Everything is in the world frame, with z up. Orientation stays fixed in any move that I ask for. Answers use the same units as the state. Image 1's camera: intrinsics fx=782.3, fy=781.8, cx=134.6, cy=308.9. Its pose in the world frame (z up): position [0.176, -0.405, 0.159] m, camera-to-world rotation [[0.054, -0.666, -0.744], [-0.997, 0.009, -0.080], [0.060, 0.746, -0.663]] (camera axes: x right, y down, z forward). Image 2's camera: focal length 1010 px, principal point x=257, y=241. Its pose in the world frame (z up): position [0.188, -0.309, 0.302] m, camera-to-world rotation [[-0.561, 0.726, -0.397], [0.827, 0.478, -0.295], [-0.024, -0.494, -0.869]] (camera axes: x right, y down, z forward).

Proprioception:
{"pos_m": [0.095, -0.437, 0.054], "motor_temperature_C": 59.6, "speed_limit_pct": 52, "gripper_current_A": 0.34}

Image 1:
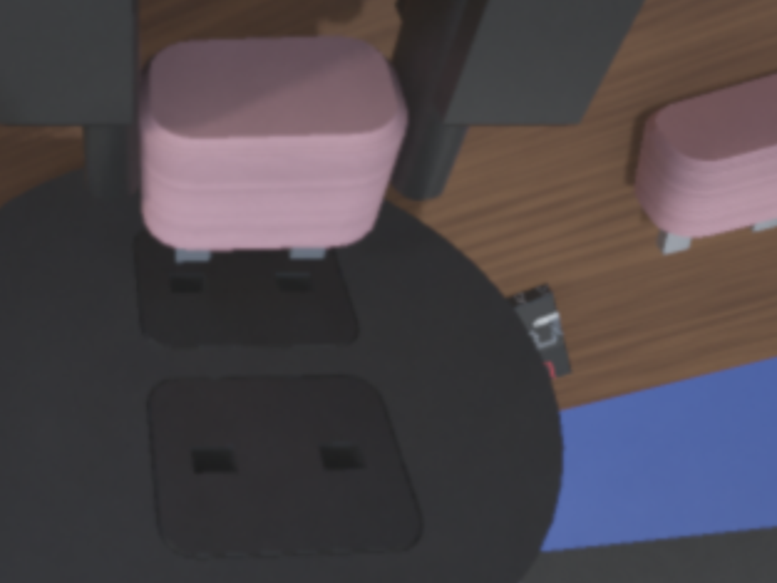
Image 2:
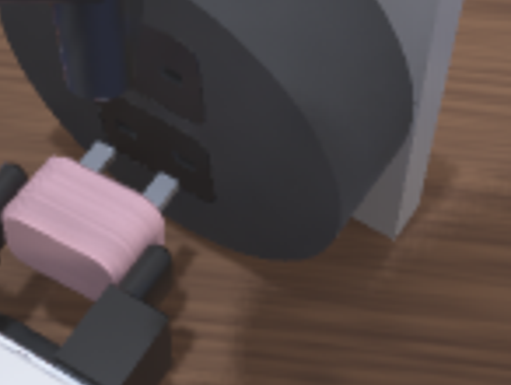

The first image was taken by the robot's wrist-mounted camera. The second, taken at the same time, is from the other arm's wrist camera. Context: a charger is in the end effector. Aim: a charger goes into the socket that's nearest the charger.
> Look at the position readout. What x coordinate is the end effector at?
0.095
